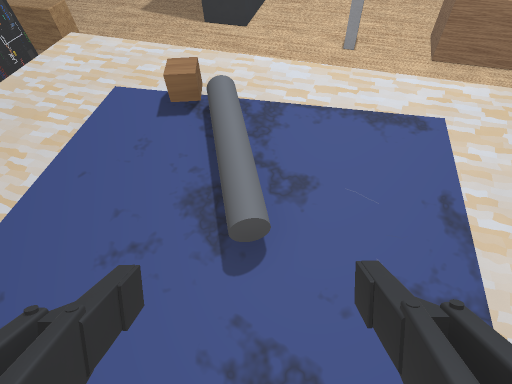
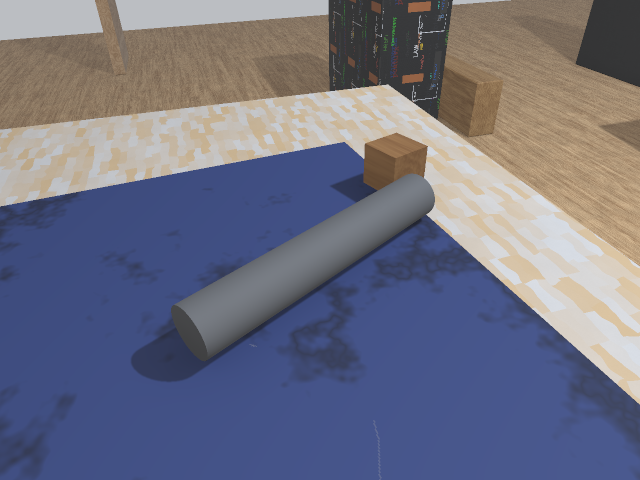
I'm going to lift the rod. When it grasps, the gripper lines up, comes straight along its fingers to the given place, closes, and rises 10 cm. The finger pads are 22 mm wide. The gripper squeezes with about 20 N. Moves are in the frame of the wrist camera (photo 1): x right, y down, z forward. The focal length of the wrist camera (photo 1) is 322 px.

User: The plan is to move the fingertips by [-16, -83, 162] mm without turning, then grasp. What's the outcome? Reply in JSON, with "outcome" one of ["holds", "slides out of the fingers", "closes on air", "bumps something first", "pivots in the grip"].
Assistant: {"outcome": "holds"}

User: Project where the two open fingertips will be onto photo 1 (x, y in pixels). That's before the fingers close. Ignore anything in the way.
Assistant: [183, 156] and [288, 153]

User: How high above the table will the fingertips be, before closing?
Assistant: 28 mm

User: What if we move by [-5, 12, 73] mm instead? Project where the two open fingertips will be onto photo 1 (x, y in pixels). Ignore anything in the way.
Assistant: [170, 272] and [316, 270]

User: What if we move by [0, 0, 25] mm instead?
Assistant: [157, 272] and [341, 269]

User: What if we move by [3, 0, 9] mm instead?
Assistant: [154, 280] and [355, 277]

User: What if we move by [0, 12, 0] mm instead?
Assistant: [142, 309] and [354, 306]
